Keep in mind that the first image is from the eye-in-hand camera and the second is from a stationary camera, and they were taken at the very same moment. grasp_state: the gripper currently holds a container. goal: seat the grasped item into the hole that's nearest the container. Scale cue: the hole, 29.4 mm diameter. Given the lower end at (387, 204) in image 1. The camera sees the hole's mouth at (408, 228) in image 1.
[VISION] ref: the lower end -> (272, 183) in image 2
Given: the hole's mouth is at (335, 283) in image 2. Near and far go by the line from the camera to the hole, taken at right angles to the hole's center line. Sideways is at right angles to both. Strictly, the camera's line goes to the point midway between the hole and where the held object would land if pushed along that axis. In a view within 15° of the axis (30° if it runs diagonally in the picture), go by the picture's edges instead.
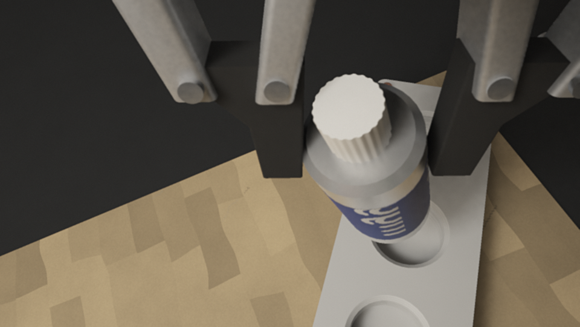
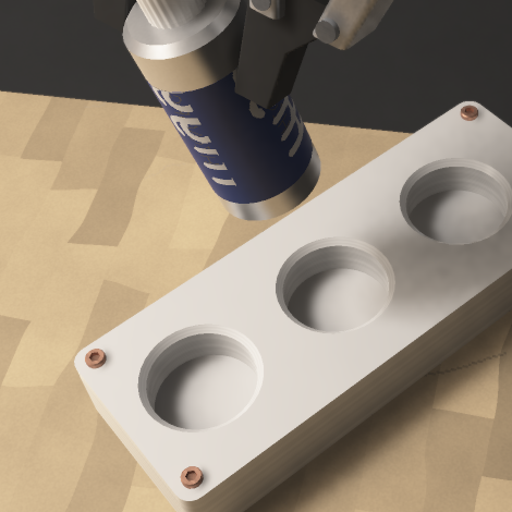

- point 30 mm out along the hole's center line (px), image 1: (418, 200)
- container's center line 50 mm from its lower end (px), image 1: (364, 147)
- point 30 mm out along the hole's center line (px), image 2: (326, 213)
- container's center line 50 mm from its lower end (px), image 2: (191, 34)
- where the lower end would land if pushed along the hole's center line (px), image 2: (289, 277)
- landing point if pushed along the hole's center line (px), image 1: (380, 241)
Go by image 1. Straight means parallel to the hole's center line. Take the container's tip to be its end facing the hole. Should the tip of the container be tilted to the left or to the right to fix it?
The tip should be tilted to the left.
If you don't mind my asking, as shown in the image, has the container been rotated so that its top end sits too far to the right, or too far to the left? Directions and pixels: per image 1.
Its top end sits 8° too far to the left.
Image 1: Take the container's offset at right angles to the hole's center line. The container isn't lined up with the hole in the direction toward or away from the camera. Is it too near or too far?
Too near
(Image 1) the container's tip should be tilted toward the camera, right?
yes
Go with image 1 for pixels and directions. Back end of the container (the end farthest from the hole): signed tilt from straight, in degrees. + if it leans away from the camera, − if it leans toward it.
-11°
